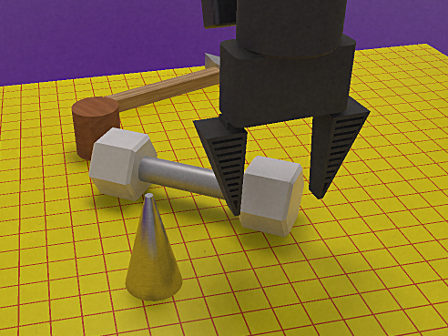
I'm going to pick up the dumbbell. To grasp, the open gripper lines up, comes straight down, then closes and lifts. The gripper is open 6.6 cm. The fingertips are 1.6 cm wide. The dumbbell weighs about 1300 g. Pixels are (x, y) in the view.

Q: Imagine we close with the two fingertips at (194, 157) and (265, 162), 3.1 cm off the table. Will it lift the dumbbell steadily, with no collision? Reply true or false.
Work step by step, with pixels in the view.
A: Way in: clear.
Between the pads: nothing. They close 0.9 cm to the side of it.
Answer: false
